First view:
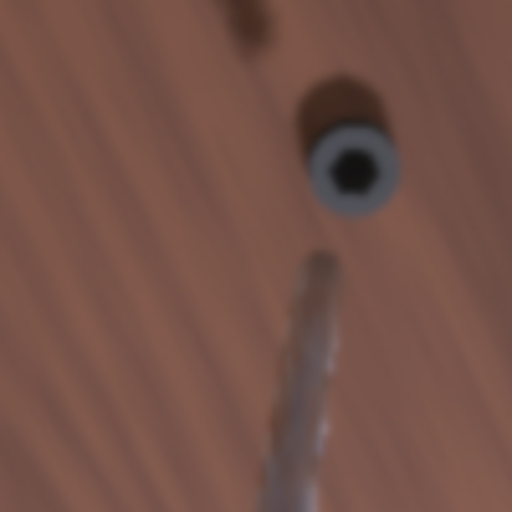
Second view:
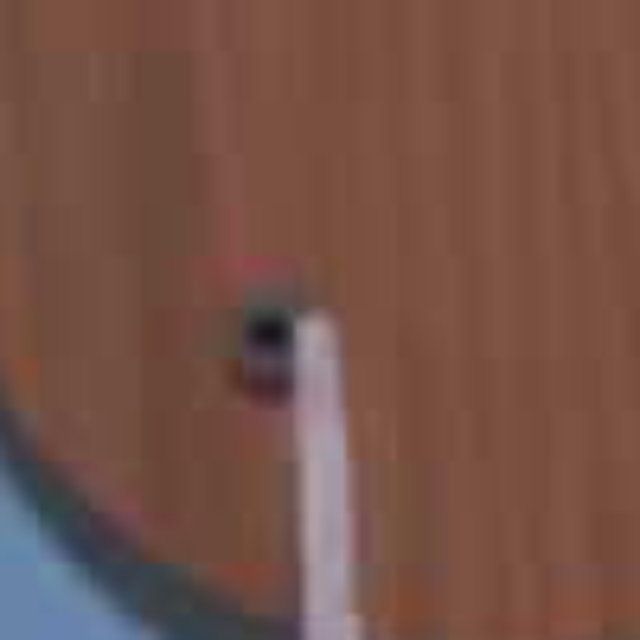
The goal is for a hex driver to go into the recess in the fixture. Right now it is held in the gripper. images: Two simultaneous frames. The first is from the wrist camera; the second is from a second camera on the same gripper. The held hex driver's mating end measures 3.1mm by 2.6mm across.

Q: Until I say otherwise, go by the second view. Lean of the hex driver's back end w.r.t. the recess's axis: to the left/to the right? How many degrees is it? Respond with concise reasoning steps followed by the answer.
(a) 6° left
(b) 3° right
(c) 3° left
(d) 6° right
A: Tip at [316, 332]
30 mm back along its center line: [325, 502]
If it were straight, that would be at [281, 479]
The difference has a component of 48.5 px to the right
At about 15.97 px/mm, that's 48.5 / 15.97 = 3.0 mm
Its back end leans asin(3.0 / 30) = 6° that way, so its tip points to the left
Final answer: d
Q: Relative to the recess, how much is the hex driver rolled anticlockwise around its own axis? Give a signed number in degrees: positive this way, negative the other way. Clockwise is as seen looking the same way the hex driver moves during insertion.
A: -4
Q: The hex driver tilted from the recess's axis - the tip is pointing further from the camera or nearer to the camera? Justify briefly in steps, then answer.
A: Tip at [316, 332]
30 mm back along its center line: [325, 502]
If it were straight, that would be at [281, 479]
The difference has a component of 12.6 px further from the camera
At about 14.96 px/mm, that's 12.6 / 14.96 = 0.8 mm
Its back end leans asin(0.8 / 30) = 2° that way, so its tip points nearer to the camera
Final answer: Nearer
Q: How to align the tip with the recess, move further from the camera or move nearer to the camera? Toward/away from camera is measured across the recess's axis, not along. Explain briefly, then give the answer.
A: The second view: tip at [316, 332], recess at [269, 338]
The first view: tip at [320, 270], recess at [354, 172]
Let g be the gap along the axis, d the offset away from the second view's camera, and s the offset to the right in the second view
s ≈ 3.1 mm
In the second view it looks -1.3 mm out along the axis: 0.32 g + 0.95 d - 0.02 s = -1.3
In the first view it looks 5.5 mm out along the axis: 0.27 g - 0.95 d - 0.16 s = 5.5
Solving: g = 8.1 mm, d = -4.0 mm
Final answer: Further
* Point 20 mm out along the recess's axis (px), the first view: [378, 260]
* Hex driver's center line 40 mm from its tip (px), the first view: [287, 484]
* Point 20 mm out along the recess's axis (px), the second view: [244, 429]
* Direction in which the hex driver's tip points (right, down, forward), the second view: [-0.09, -0.34, 0.94]
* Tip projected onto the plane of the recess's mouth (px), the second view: [324, 298]
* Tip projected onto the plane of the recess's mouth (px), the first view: [313, 235]
